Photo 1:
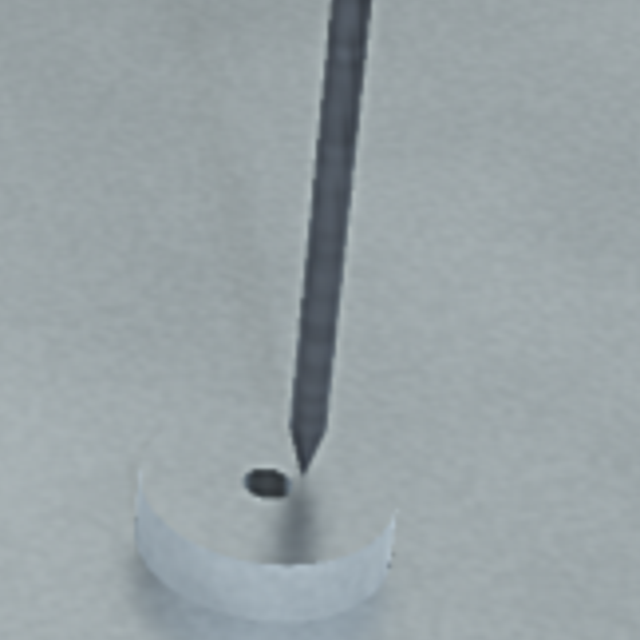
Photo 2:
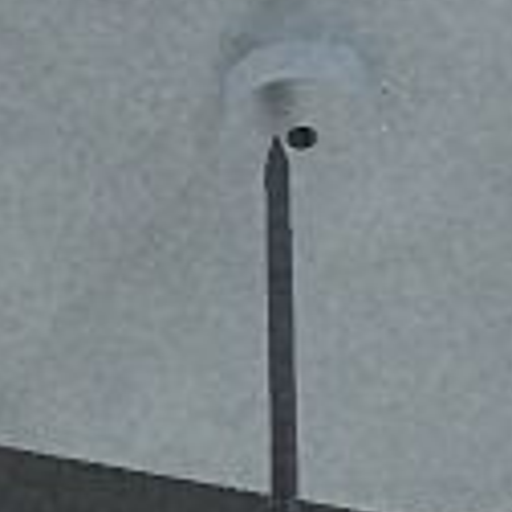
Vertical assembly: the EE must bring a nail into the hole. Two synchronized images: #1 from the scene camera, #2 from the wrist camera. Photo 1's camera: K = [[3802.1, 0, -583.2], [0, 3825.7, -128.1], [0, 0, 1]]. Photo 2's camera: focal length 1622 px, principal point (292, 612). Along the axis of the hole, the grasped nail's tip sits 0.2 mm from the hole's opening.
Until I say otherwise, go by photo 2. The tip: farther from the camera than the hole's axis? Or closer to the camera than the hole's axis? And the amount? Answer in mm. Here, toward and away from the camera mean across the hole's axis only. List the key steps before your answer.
Photo 2: tip at (276, 135), hole at (301, 137)
Photo 1: tip at (303, 473), hole at (267, 483)
Let g be the gap along the axis, d the offset away from photo 2's camera, and s the offset to the right in photo 2
s ≈ -2.0 mm
In photo 2 it looks -0.2 mm out along the axis: 0.75 g + 0.67 d + 0.01 s = -0.2
In photo 1 it looks 1.7 mm across the axis (right is positive): -0.71 d - 0.7 s = 1.7
Solving: g = 0.1 mm, d = -0.4 mm
=> Closer, 0.4 mm
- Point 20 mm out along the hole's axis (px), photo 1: (299, 160)
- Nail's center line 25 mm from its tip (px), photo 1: (345, 63)
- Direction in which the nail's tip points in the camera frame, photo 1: [0.03, 0.87, 0.48]
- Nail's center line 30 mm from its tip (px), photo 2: (284, 467)
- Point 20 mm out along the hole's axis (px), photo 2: (308, 350)
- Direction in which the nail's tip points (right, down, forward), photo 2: [-0.02, -0.90, 0.43]
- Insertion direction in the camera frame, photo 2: [-0.02, -0.90, 0.43]
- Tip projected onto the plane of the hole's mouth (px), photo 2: (276, 134)
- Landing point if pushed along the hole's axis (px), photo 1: (302, 475)
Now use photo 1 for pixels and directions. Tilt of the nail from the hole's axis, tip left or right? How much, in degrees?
0°
